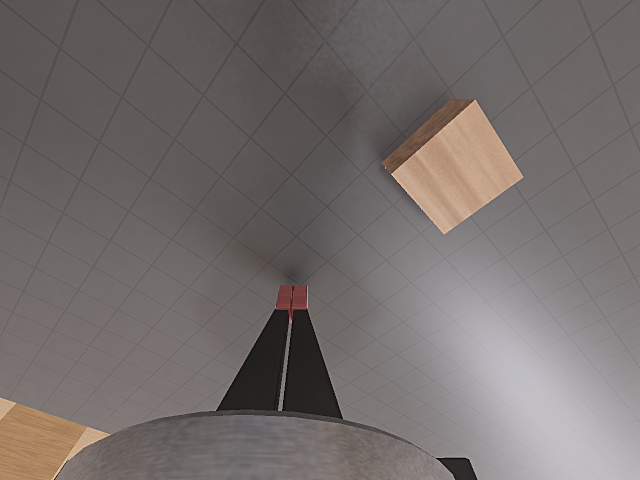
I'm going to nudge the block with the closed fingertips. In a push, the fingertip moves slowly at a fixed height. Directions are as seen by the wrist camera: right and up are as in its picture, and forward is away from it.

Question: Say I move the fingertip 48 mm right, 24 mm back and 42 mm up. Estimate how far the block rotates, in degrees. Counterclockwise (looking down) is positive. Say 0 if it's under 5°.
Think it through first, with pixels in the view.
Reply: The push goes from [293, 292] to [418, 190].
In the view, it goes mostly right.
The center of mass is at [447, 169].
The push's line passes through the center of mass.
Pushing right, through the center of mass, slides it with almost no turn.
Answer: 0
